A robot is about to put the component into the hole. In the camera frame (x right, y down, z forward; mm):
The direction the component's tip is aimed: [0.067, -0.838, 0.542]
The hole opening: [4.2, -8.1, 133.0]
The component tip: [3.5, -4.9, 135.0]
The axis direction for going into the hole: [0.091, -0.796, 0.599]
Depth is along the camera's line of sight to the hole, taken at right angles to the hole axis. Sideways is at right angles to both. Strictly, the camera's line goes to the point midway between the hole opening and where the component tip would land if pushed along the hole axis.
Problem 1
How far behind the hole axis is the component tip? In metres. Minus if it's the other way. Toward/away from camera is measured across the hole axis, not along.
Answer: 0.004

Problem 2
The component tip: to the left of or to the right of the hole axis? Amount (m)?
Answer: 0.000 m

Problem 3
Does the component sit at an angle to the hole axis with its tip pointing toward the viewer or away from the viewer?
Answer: toward

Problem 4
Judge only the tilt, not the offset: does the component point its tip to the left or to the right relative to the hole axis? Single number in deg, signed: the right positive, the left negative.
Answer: -2
